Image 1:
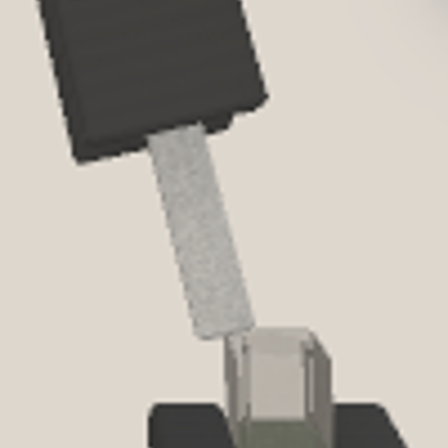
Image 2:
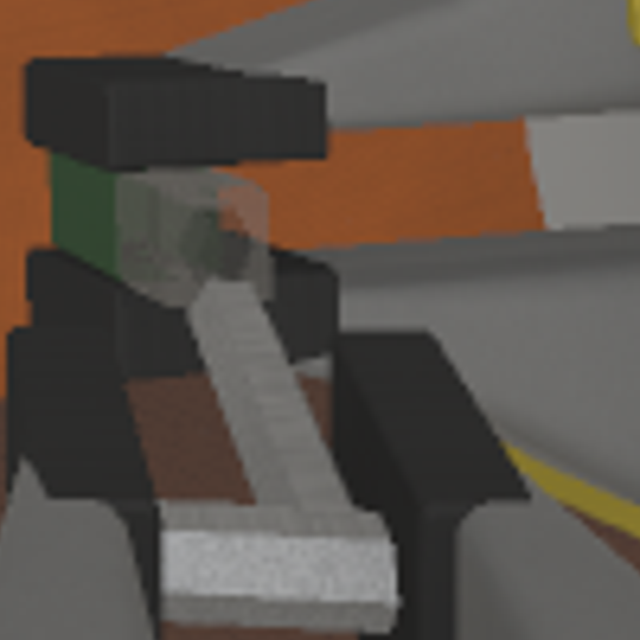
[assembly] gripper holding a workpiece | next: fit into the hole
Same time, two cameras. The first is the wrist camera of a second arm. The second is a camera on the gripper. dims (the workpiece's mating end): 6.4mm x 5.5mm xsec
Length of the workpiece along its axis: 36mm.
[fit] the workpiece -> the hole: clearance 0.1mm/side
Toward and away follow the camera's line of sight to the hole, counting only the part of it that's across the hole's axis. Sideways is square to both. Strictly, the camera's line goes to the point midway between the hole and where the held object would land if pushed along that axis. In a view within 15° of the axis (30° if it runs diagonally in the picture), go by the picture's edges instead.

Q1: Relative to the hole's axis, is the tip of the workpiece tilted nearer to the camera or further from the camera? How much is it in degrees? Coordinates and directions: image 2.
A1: 9° further
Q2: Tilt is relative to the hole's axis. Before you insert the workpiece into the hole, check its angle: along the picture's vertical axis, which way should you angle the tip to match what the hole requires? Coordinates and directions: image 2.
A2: Down
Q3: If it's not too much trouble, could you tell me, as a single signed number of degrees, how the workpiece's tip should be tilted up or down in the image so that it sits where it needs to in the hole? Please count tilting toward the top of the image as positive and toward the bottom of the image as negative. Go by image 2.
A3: -18°
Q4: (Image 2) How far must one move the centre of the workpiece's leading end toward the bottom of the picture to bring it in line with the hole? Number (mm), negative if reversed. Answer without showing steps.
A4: -4
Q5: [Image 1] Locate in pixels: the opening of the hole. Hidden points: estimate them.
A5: (276, 344)
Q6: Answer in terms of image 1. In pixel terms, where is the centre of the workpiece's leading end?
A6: (226, 334)
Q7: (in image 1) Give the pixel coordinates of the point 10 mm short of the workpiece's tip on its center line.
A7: (198, 225)
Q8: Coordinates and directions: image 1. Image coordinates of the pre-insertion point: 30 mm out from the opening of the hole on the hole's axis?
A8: (269, 24)
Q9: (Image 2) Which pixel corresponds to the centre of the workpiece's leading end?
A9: (226, 313)
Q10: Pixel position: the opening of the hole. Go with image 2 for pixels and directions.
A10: (215, 246)
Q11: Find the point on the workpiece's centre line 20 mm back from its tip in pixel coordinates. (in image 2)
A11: (284, 452)
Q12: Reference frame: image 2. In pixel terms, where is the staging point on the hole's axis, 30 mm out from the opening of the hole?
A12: (425, 341)
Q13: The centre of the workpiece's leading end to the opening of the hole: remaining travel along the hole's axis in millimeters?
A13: 1 mm
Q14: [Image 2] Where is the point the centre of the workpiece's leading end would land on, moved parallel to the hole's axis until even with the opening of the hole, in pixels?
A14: (221, 310)
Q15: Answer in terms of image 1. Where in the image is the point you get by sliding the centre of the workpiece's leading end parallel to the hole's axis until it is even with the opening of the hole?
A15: (226, 344)
